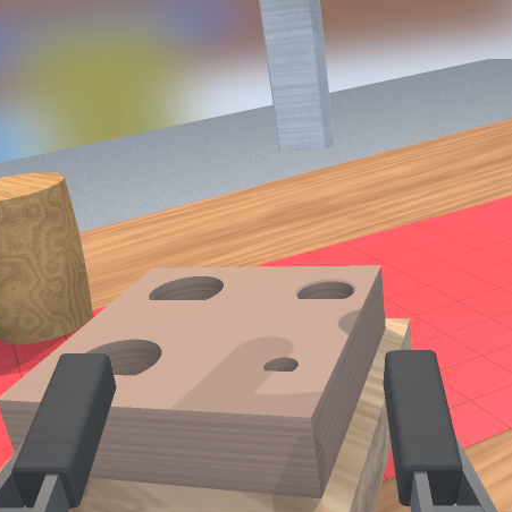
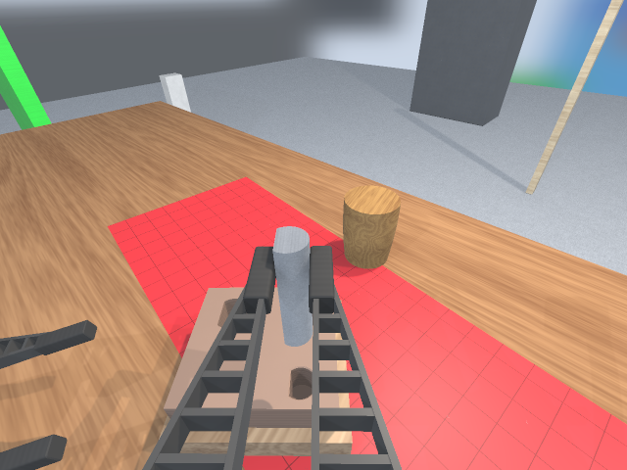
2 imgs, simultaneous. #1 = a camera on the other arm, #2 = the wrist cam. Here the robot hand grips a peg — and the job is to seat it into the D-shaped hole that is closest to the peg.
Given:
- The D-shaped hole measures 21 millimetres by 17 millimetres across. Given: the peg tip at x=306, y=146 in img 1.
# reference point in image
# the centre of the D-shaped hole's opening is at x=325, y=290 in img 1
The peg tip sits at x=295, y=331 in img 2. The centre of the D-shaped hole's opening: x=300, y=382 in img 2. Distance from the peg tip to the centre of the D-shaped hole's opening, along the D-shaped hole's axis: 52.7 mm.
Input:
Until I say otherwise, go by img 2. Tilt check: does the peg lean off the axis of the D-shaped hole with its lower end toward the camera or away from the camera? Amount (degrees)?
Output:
0 deg
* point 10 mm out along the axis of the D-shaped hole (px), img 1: x=322, y=265
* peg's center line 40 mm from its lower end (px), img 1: x=291, y=18
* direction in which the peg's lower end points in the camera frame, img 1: [0.13, 0.89, 0.43]
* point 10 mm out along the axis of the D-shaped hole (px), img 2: x=299, y=374
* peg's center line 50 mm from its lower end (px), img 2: x=289, y=263
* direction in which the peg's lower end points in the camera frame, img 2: [0.02, 0.80, 0.60]
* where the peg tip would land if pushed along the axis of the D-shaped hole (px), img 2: x=300, y=380
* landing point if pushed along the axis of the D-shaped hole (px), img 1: x=322, y=290
